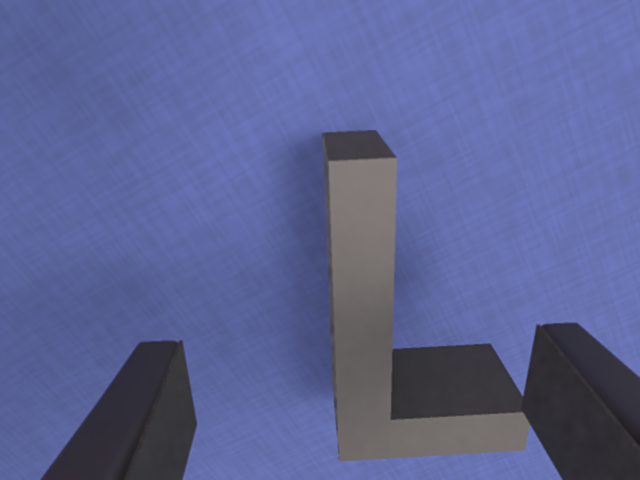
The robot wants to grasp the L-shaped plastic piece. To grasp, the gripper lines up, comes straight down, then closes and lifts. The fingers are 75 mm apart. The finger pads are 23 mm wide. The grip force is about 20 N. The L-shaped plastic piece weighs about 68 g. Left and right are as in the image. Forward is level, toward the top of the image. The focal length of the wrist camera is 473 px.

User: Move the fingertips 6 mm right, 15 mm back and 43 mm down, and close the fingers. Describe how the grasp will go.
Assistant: It's held firmly, and lifts cleanly.

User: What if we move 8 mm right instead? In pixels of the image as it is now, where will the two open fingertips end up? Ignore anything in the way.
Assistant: (227, 383) and (563, 367)
